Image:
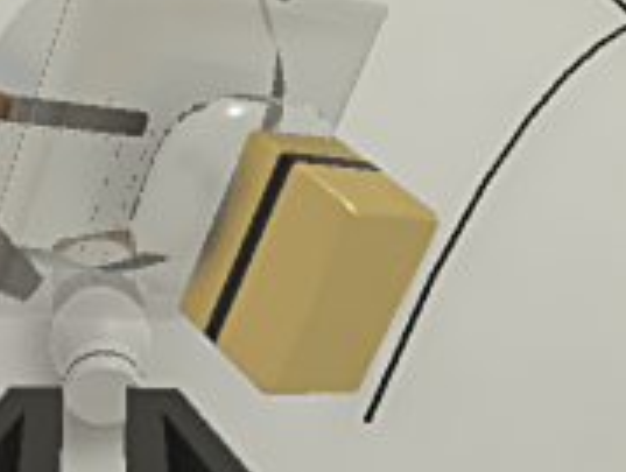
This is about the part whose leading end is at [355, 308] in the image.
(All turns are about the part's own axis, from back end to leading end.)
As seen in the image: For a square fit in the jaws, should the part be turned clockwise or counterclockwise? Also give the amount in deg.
27° clockwise

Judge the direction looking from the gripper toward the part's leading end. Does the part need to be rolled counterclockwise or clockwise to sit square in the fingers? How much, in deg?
27° counterclockwise

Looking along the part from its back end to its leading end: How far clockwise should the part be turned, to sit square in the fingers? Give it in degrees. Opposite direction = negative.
-27

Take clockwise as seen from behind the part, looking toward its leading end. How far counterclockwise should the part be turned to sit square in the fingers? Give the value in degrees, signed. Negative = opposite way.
27
